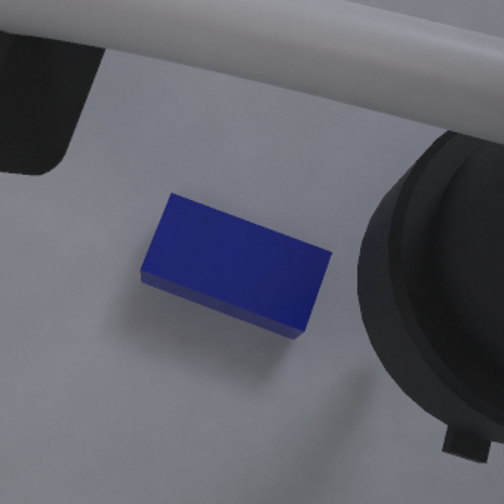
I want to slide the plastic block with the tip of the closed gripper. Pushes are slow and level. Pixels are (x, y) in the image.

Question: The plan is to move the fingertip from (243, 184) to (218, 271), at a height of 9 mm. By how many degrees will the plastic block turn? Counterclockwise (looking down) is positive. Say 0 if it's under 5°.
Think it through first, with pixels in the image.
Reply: In the image, it goes mostly down.
The center of mass is at (233, 267).
The push's line passes left of the center of mass.
Pushing down, left of the center of mass, turns it counterclockwise.
Answer: 22
